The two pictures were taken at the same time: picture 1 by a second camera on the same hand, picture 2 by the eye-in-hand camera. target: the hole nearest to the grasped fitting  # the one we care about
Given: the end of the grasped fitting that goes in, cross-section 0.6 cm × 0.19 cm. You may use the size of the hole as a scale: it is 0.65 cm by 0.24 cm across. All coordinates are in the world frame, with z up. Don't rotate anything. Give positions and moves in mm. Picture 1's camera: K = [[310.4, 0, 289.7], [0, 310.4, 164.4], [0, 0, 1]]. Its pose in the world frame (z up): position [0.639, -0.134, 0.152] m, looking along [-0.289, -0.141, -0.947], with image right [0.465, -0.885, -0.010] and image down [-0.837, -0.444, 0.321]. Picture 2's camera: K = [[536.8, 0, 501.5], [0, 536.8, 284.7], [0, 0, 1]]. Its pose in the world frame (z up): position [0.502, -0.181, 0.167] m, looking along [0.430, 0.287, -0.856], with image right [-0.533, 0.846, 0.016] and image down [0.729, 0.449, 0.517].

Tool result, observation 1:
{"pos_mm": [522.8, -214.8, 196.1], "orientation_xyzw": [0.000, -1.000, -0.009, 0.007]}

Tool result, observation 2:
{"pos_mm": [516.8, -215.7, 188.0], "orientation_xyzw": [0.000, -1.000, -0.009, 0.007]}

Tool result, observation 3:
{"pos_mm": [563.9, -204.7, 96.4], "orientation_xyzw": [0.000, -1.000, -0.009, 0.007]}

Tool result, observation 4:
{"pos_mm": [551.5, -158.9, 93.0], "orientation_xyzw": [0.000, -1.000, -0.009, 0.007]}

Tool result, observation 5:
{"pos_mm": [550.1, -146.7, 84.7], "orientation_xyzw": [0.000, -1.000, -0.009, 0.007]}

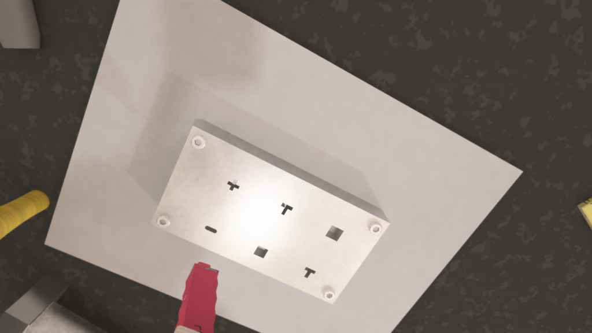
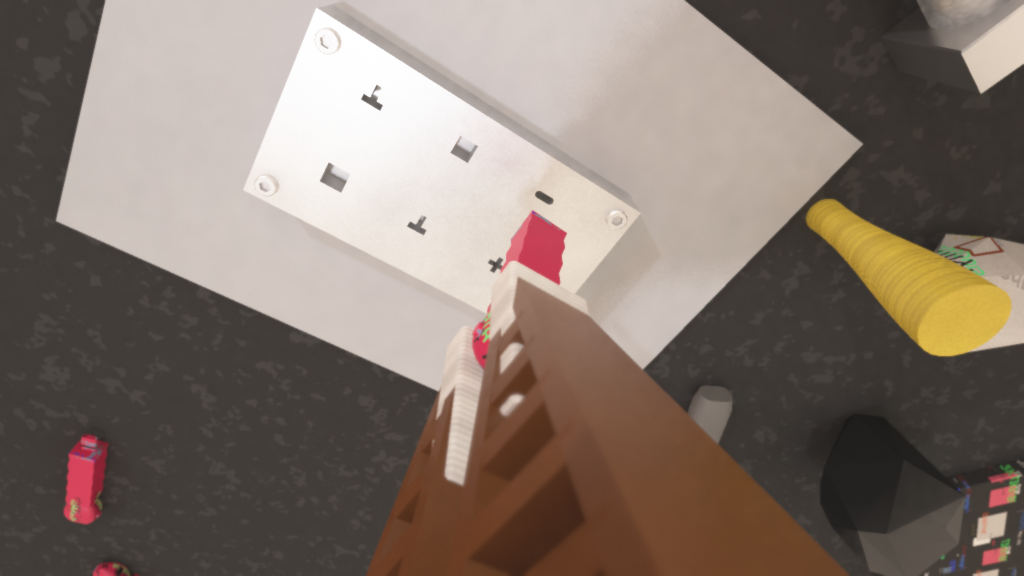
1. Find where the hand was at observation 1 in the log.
[522.8, -214.8, 196.1]

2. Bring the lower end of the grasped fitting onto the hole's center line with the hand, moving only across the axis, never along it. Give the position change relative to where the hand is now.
[0.9, 4.0, 0.0]
